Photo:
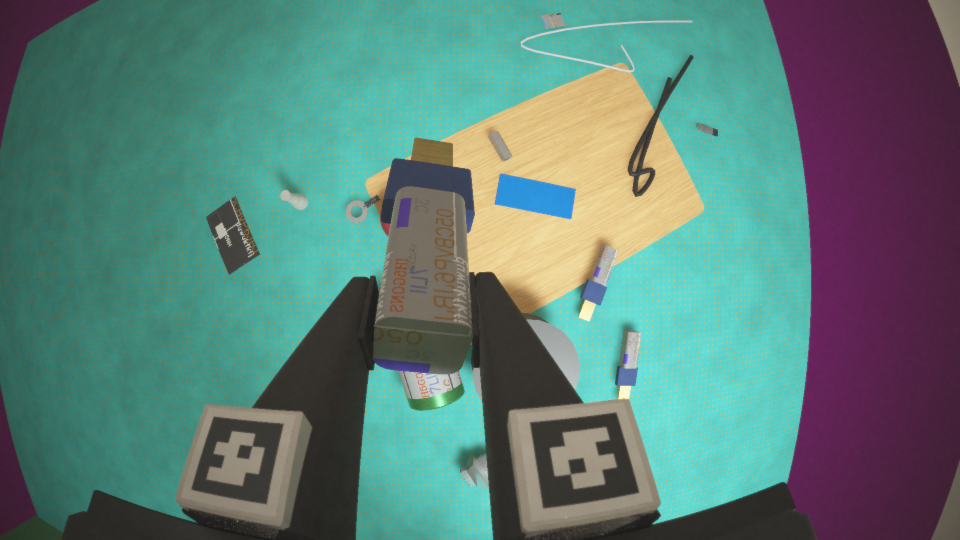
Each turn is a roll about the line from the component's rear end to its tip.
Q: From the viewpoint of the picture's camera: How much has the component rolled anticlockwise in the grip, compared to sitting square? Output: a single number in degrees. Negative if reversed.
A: -13

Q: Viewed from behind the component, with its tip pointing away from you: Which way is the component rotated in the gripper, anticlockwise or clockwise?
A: clockwise

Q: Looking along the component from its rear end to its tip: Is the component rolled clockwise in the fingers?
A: yes

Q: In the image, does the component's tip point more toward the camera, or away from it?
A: away
